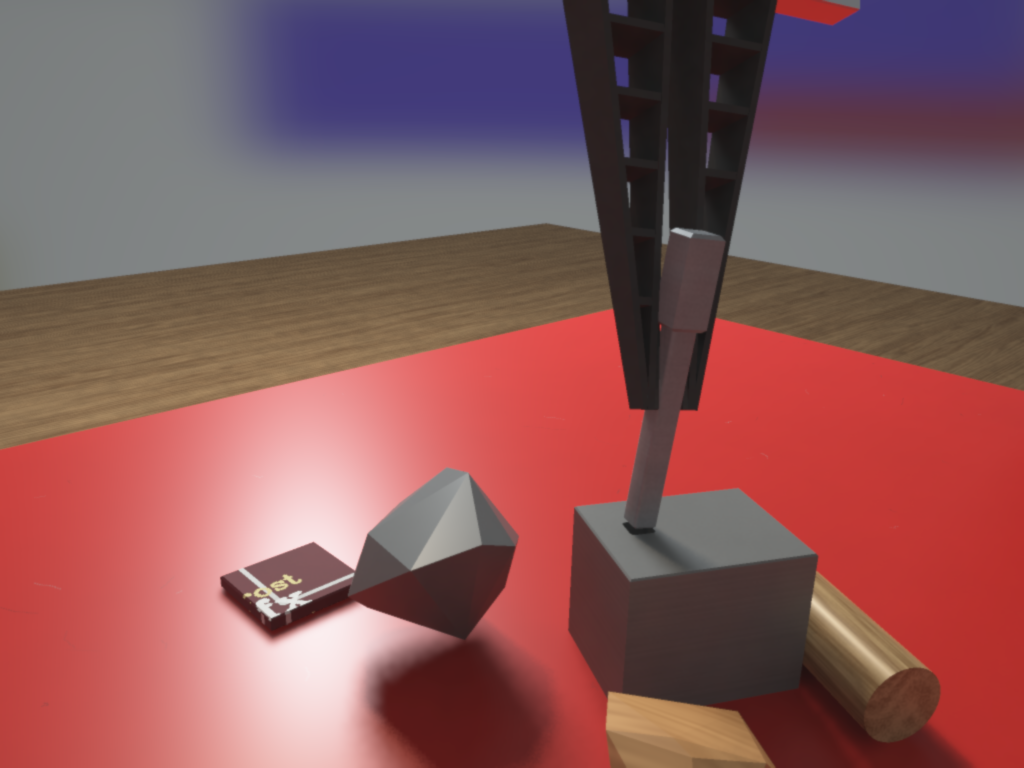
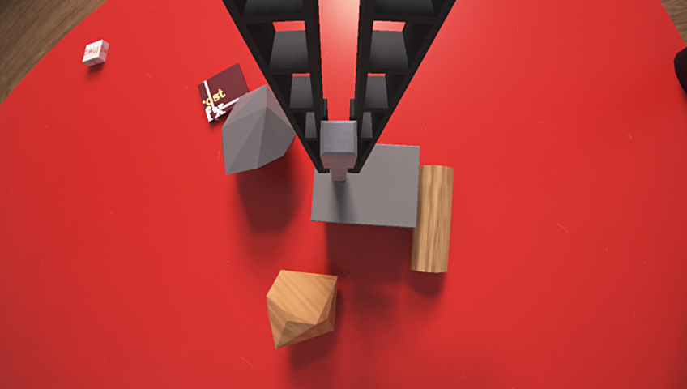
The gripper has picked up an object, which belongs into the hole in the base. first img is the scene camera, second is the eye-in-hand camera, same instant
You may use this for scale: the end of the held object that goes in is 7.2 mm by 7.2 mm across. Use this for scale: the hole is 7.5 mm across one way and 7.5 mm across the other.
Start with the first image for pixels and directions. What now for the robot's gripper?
Tilt the object's upper end 6.5 deg to the left and 3.1 deg nearer to the camera, pivoting on its lower end. Twist it 4.0 deg clockwise, as seen from its upper end. Then guide it straight in.
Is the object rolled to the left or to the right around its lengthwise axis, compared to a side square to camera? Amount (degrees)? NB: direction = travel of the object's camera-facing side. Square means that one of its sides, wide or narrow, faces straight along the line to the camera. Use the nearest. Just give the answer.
32.6 deg right
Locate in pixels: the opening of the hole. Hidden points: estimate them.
[638, 527]
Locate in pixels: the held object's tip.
[639, 522]
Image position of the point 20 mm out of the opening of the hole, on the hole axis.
[643, 461]
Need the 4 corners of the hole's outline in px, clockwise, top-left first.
[620, 522], [645, 519], [656, 532], [631, 535]
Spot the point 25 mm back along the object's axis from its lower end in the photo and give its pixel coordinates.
[656, 438]
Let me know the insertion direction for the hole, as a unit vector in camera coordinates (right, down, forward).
[-0.02, 0.95, 0.32]
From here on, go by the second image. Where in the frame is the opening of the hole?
[339, 174]
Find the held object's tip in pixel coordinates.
[338, 173]
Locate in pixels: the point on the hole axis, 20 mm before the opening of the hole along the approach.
[333, 168]
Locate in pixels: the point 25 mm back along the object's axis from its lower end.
[338, 166]
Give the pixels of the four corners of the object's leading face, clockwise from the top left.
[332, 167], [345, 167], [345, 180], [332, 180]
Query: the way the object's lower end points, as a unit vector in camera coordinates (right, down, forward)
[-0.01, 0.06, 1.00]
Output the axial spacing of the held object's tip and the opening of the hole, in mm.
1.5
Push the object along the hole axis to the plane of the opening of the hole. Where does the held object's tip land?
[339, 174]
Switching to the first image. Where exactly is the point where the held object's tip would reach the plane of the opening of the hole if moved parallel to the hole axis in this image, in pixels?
[639, 527]
